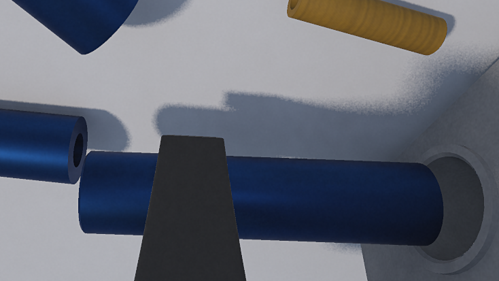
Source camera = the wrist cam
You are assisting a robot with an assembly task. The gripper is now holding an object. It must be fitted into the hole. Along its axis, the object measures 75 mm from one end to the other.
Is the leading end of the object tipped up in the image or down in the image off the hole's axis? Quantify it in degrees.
up, 10 deg

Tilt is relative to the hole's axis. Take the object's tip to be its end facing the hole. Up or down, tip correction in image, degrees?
Down 10°

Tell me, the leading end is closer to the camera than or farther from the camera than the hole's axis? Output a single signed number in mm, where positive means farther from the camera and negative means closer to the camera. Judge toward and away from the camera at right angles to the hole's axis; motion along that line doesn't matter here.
3.8

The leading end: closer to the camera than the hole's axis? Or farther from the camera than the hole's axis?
farther

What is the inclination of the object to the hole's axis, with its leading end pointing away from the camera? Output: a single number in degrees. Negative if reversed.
-6

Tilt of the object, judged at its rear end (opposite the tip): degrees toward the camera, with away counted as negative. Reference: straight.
-6°

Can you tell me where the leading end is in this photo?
(418, 203)

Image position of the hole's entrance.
(439, 206)

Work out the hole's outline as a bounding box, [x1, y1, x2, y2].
[406, 155, 480, 259]

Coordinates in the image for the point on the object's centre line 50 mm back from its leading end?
(196, 195)

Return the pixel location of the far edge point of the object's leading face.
(398, 198)

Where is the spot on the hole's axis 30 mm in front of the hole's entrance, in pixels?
(308, 177)

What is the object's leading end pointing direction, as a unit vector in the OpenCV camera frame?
[1.00, 0.04, 0.00]

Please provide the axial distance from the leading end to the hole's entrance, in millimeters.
2.0 mm

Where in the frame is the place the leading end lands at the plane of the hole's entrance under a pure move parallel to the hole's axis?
(427, 205)
